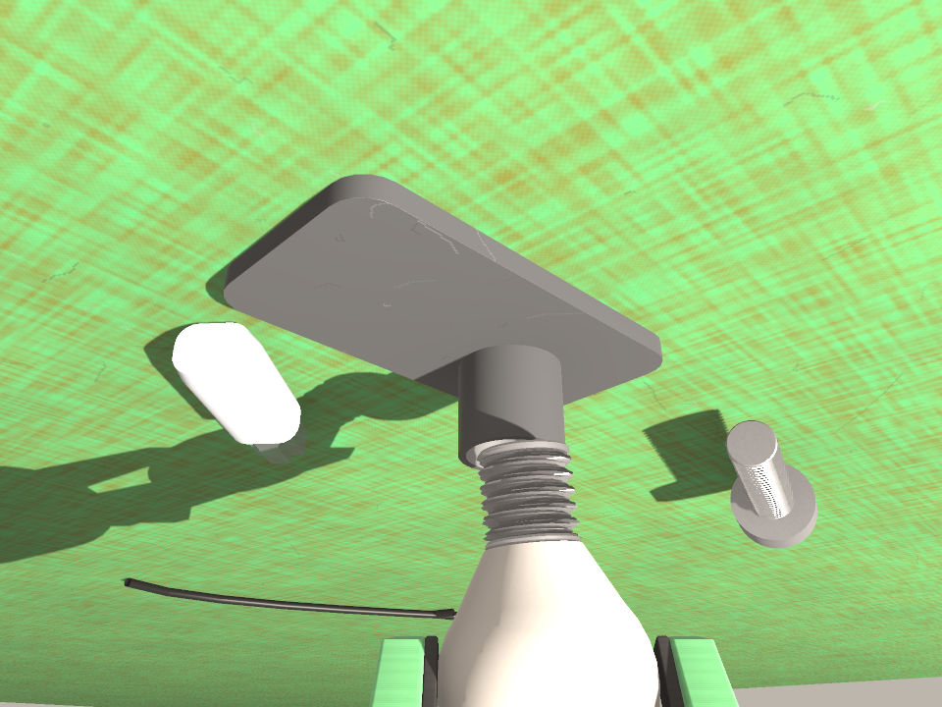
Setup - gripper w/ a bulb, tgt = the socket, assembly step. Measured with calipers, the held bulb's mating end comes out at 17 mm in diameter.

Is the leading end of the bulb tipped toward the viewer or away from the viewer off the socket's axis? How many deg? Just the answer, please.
Toward, 7 degrees
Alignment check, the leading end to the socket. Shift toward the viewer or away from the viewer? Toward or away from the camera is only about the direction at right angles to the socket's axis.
Away
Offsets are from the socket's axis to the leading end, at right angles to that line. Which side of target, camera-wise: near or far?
Near.
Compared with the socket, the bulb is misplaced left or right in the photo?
Right
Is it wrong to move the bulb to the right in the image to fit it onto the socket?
Yes
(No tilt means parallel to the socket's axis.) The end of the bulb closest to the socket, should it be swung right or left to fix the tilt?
It should be swung right.
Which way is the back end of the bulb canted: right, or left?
It's canted right.
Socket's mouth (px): (511, 455)
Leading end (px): (523, 450)
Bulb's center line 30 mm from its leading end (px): (541, 628)
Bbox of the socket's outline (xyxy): [466, 439, 558, 471]
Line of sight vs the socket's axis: 70 degrees
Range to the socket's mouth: 15.9 cm
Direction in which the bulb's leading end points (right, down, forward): [-0.08, -0.94, 0.34]
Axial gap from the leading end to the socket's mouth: 5 mm
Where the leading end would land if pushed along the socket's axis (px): (522, 425)
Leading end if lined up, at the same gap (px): (512, 479)
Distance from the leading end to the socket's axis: 16 mm
